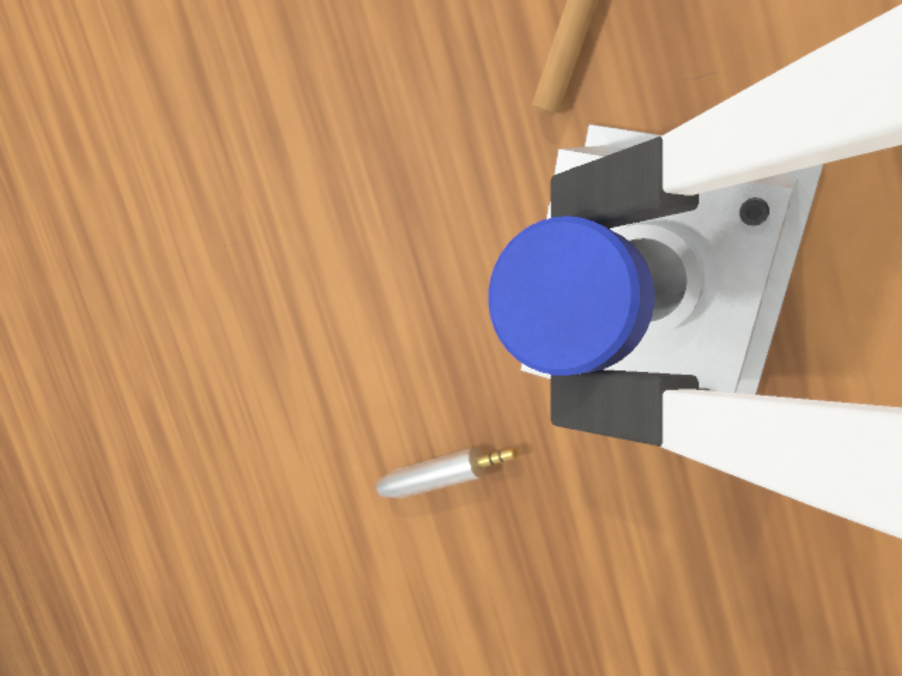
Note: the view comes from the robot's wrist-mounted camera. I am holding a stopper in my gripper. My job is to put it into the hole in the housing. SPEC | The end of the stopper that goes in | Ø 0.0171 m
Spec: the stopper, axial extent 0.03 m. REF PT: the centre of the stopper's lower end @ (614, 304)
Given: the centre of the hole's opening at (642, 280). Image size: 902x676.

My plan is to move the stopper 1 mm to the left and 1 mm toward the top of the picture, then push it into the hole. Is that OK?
No. That move goes the wrong way. Swing the stopper's rear end 3 deg to the right and 14 deg toward the bottom of the picture, pivoting on its tip. Move the stopper 1 mm to the right and 1 mm toward the top of the picture. Then guide it straight in.
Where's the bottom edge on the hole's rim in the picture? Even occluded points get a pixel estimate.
(639, 321)
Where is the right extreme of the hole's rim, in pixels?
(686, 284)
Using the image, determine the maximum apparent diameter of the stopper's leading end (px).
76 px
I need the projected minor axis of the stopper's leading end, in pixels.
74 px
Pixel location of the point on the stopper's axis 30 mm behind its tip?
(558, 295)
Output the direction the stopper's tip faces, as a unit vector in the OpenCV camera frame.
[0.48, 0.00, 0.88]
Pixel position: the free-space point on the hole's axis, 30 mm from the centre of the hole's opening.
(605, 312)
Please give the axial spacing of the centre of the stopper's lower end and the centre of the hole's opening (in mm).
21 mm
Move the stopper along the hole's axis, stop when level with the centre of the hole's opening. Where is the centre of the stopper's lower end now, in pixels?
(638, 282)
